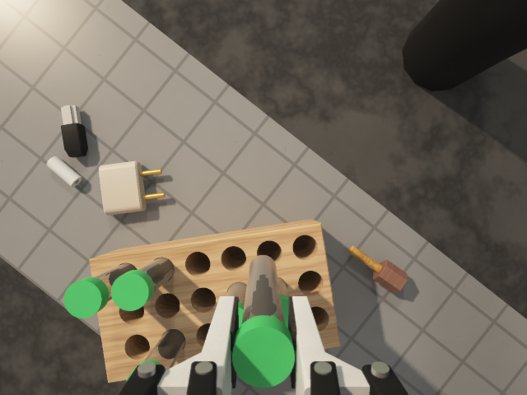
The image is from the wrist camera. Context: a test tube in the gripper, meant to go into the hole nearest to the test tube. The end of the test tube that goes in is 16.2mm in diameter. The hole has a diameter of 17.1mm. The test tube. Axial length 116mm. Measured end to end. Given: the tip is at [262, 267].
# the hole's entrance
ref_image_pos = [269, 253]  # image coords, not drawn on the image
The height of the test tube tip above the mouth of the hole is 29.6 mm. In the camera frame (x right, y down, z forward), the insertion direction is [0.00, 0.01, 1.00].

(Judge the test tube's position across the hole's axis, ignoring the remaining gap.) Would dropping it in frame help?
No
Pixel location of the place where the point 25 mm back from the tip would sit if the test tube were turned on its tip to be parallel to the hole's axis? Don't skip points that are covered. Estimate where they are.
[262, 275]
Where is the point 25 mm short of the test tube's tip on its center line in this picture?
[262, 278]
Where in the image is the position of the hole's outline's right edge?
[281, 253]
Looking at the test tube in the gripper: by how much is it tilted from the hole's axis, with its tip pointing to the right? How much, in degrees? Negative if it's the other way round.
0
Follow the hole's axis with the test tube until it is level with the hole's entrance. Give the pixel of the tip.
[262, 260]
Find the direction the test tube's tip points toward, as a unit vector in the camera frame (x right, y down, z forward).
[0.00, -0.06, 1.00]
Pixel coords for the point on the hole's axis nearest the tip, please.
[270, 259]
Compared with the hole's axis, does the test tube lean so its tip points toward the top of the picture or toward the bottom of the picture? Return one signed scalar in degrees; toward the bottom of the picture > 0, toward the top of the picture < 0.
-4
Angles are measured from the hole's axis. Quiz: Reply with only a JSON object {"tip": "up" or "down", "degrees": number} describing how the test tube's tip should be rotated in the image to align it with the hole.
{"tip": "down", "degrees": 4}
